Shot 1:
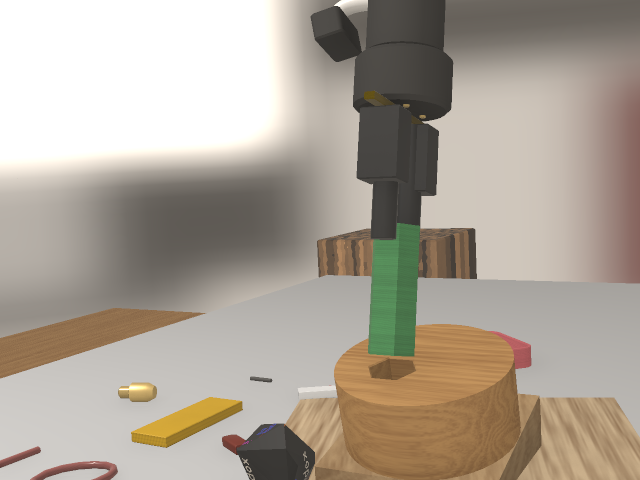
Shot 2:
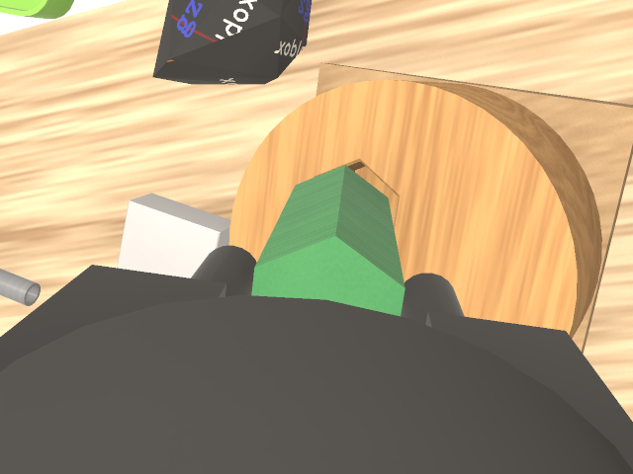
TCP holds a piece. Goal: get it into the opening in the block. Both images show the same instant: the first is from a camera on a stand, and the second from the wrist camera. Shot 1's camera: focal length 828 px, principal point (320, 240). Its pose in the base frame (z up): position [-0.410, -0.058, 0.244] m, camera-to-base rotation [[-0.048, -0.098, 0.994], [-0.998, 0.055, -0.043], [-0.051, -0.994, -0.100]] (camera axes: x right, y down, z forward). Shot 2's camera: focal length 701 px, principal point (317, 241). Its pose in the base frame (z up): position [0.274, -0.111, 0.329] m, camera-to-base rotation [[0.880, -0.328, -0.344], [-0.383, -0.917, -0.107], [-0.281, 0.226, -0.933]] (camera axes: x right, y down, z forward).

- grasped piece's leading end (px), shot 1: (390, 354)
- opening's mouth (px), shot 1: (392, 368)
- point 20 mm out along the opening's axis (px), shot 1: (389, 344)
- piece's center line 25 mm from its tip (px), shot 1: (392, 321)
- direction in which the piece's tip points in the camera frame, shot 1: [-0.05, 0.99, -0.10]
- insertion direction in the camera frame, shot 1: [0.15, 0.95, 0.29]
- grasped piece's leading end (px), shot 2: (338, 217)
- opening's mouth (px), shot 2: (351, 212)
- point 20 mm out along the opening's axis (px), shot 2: (326, 221)
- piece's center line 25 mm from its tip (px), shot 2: (335, 235)
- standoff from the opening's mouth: 11 mm
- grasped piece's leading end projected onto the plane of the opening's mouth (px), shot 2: (351, 213)
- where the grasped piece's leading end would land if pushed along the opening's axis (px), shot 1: (392, 368)

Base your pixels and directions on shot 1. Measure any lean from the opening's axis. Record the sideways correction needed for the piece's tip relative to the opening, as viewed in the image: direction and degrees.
Right, 11°

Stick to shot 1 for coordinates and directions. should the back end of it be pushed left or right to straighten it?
left

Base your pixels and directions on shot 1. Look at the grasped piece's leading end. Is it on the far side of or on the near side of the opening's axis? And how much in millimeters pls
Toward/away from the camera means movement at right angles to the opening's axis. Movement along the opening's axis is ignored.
0 mm

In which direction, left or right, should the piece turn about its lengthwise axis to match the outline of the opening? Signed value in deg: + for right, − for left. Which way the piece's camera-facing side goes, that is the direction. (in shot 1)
0

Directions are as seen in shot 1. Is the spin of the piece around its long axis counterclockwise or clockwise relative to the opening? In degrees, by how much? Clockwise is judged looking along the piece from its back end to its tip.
0 deg

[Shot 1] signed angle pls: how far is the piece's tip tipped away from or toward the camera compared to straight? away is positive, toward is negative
-23°

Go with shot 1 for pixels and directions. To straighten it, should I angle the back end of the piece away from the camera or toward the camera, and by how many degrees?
Toward the camera, 23 degrees
